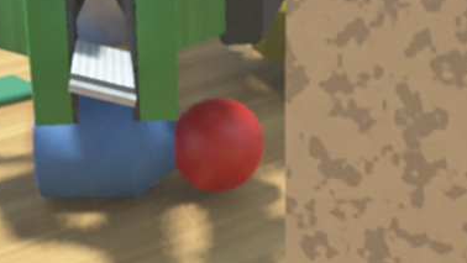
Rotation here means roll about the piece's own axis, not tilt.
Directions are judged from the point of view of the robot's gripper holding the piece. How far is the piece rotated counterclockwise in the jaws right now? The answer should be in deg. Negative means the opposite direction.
16
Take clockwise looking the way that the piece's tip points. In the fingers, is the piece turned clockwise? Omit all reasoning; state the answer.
no
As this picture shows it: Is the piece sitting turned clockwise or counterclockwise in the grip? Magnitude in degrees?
clockwise, 16°
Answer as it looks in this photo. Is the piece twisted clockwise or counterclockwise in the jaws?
clockwise
